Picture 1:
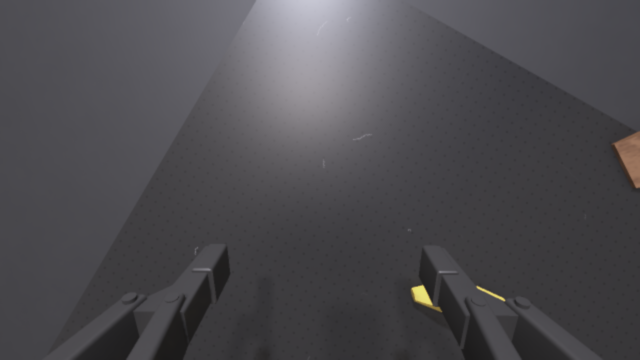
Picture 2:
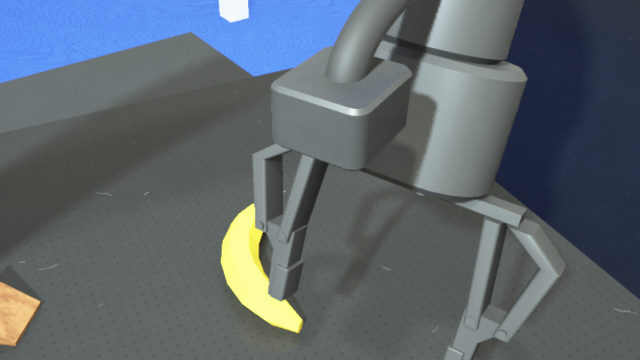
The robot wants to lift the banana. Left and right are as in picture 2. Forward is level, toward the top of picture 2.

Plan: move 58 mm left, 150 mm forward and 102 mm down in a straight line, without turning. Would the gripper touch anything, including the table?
Yes.
